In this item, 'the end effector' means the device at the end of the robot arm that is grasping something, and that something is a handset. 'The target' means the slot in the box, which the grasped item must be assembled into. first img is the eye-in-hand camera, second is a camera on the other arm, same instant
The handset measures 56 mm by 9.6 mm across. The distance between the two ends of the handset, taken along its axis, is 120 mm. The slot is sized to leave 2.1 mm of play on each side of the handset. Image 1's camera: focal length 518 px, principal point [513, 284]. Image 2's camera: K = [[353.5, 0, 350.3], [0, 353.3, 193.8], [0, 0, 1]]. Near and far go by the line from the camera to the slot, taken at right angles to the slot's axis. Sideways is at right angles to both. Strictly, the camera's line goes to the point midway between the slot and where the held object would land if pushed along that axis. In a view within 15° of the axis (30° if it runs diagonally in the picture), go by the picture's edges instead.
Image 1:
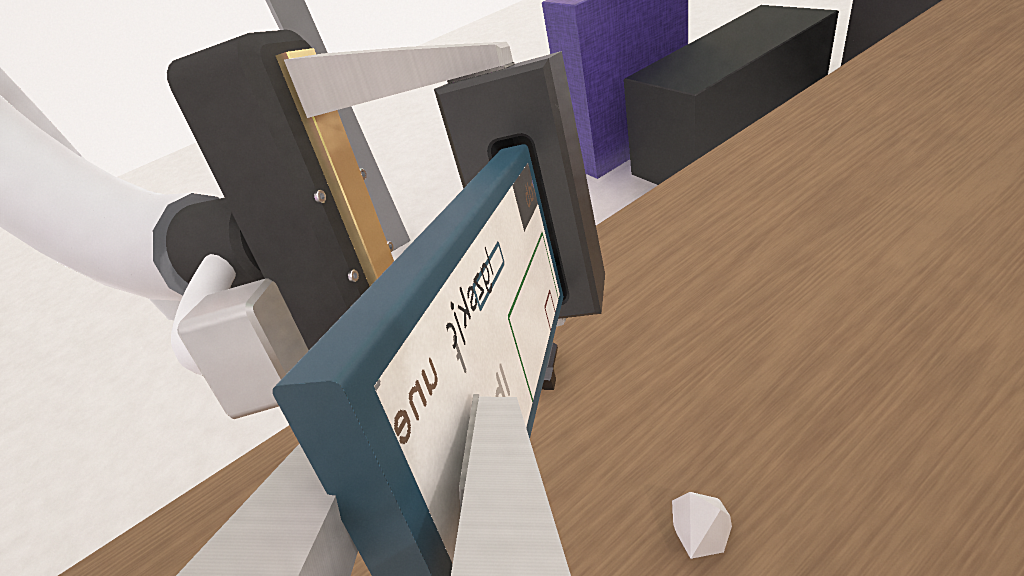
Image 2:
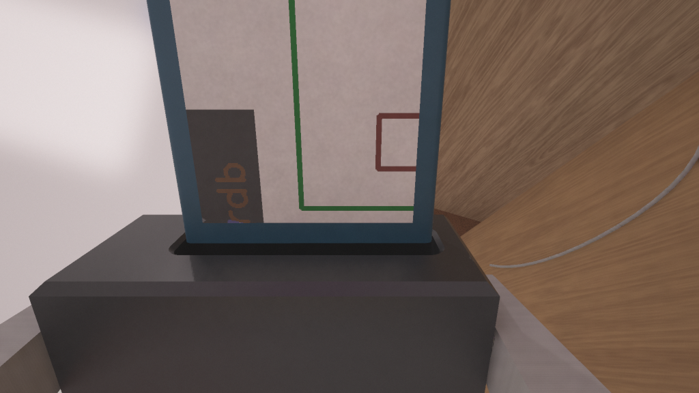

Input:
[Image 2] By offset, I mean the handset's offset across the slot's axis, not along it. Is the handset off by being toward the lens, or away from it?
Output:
Away from the lens, 0.9 mm.

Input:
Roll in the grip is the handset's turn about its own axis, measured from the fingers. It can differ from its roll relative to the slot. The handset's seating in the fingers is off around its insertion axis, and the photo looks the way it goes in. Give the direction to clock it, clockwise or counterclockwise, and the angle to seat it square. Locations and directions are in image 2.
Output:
clockwise, 14°

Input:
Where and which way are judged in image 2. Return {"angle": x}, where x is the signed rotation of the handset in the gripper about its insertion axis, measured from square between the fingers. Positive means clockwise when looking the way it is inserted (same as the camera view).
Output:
{"angle": -14}

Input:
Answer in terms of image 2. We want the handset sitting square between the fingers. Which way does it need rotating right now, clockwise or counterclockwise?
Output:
It needs rotating clockwise, by 14°.
